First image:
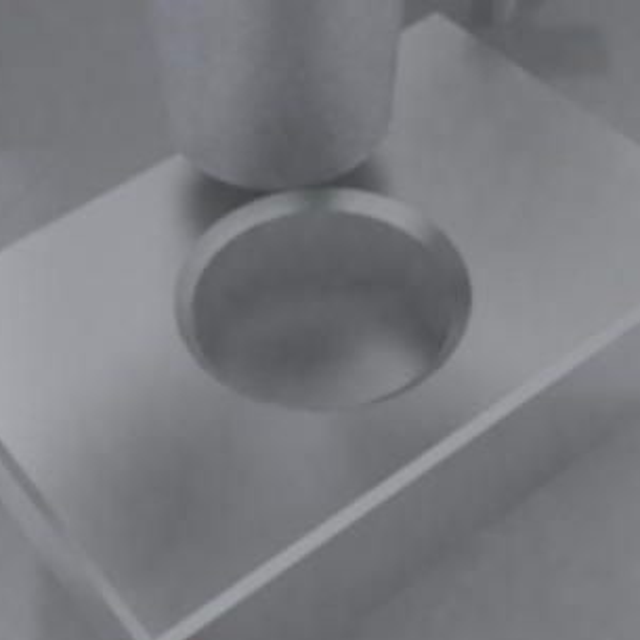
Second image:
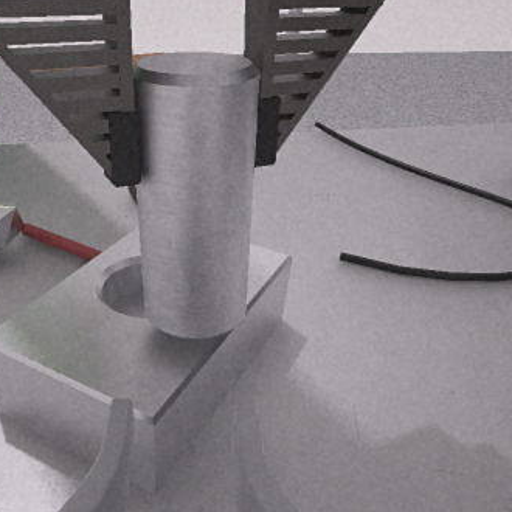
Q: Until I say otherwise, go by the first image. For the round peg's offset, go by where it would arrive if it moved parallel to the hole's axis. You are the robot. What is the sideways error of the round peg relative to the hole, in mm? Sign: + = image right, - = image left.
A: -5 mm
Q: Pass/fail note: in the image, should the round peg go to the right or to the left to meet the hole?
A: To the right
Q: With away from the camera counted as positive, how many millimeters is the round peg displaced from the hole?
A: 26 mm
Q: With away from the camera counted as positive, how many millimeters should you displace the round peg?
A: -26 mm
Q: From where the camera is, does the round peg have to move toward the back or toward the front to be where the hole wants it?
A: front
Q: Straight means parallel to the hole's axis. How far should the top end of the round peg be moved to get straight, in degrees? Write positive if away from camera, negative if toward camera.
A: +3.1°
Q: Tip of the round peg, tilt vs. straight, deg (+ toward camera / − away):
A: -3.1°
